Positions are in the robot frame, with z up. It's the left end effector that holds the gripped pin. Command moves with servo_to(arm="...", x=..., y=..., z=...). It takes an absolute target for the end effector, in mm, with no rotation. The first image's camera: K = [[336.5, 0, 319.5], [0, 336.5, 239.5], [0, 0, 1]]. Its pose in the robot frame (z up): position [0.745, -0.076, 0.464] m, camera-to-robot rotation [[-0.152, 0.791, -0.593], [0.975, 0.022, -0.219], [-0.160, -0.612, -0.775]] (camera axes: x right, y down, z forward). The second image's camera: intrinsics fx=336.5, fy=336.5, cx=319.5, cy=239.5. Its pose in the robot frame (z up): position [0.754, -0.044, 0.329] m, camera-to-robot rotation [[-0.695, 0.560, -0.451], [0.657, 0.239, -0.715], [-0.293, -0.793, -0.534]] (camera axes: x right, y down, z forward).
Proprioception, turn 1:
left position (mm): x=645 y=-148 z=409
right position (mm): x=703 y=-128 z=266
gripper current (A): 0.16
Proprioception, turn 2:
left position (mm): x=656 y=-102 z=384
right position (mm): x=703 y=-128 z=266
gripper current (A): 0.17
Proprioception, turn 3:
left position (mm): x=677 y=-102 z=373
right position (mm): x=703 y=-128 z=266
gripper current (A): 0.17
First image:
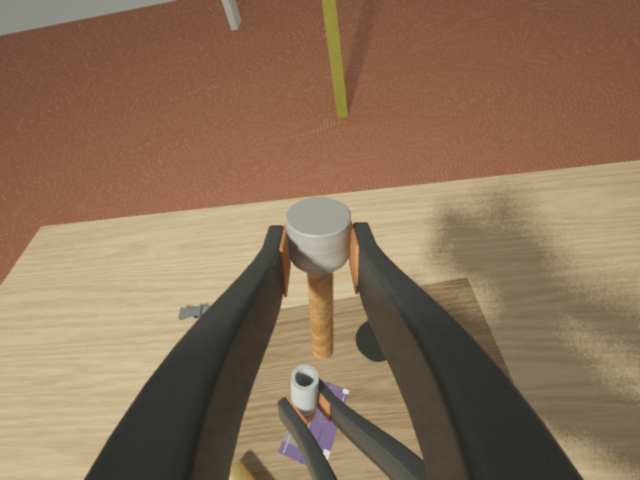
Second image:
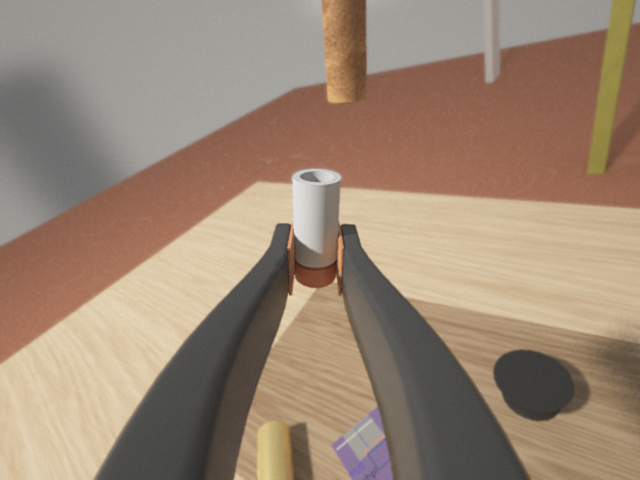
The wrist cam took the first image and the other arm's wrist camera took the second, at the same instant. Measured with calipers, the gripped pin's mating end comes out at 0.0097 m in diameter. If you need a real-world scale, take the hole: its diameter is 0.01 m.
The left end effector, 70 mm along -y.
servo_to(arm="left", x=677, y=-172, z=373)

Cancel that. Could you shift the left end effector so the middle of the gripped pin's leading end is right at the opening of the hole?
servo_to(arm="left", x=685, y=-113, z=355)
